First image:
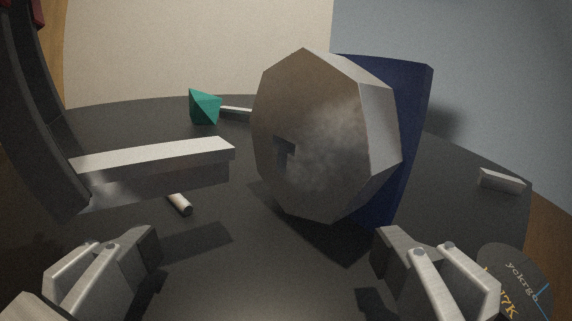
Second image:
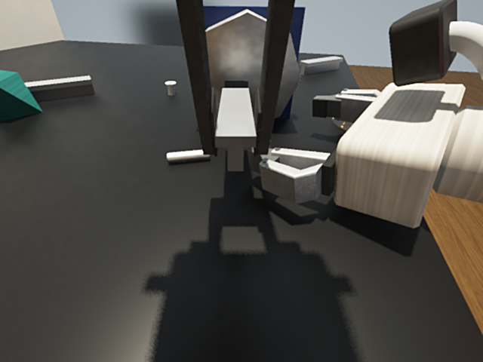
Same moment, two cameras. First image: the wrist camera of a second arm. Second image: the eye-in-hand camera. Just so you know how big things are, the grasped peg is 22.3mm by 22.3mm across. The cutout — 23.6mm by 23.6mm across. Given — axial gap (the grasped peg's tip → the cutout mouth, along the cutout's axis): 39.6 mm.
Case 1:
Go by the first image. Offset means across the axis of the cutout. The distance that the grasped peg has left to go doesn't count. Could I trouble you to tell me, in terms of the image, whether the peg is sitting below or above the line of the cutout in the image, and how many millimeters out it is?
Above, 4.1 mm
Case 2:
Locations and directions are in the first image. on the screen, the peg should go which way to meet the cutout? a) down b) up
a
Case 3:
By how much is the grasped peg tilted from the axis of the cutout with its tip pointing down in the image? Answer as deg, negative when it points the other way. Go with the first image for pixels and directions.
1
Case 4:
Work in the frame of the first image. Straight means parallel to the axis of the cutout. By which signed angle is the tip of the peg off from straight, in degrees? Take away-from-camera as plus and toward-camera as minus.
+2°
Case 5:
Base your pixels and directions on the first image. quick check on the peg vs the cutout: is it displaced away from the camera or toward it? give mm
toward the camera, 2.0 mm
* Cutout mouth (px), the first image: (282, 156)
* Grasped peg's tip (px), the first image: (225, 160)
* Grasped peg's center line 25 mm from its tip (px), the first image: (182, 168)
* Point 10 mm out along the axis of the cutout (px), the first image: (269, 158)
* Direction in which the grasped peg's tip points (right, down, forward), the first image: [0.77, -0.16, 0.62]
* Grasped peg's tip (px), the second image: (235, 101)
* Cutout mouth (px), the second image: (236, 92)
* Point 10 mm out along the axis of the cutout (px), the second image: (236, 95)
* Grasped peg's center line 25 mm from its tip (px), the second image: (235, 110)
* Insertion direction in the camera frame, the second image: [0.02, -0.60, 0.80]
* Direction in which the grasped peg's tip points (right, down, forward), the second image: [0.00, -0.57, 0.82]
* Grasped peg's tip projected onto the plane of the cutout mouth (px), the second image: (236, 88)
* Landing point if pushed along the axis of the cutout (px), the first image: (282, 149)
